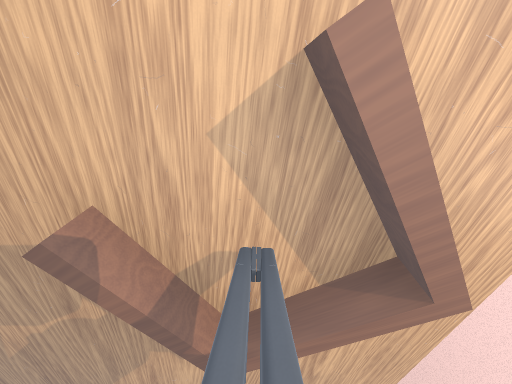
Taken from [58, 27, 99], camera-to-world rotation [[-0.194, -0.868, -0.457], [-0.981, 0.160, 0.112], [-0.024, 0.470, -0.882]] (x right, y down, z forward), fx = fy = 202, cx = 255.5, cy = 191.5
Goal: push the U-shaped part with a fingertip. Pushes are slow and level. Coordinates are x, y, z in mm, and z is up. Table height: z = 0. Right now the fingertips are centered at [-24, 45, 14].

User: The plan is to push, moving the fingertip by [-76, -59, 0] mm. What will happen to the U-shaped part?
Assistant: It slides along with almost no turn.

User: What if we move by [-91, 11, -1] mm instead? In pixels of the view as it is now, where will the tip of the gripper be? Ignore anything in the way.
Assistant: [265, 337]

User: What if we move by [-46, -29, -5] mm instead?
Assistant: [311, 290]
